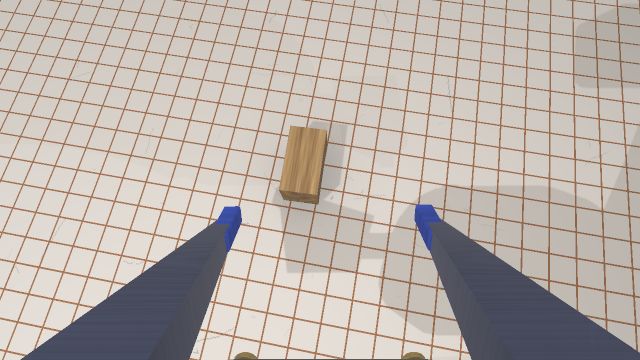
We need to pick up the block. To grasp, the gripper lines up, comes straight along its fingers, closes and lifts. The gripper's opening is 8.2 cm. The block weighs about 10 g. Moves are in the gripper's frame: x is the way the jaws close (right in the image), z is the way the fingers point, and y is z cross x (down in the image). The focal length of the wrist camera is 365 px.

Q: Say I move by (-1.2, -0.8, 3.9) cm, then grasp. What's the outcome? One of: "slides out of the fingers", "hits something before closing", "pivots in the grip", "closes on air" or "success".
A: success

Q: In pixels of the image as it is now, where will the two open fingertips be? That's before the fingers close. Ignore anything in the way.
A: (232, 169) and (377, 168)

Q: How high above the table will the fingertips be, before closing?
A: 1.1 cm

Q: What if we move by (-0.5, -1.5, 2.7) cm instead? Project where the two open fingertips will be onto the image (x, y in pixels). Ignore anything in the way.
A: (240, 163) and (395, 162)

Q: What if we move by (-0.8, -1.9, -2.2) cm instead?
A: (206, 199) and (412, 197)

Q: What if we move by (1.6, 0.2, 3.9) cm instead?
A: (283, 185) and (426, 183)

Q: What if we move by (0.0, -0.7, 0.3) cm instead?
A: (241, 197) and (414, 196)

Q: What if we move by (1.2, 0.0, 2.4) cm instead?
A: (272, 192) and (426, 190)

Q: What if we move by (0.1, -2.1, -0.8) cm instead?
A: (234, 180) and (424, 177)
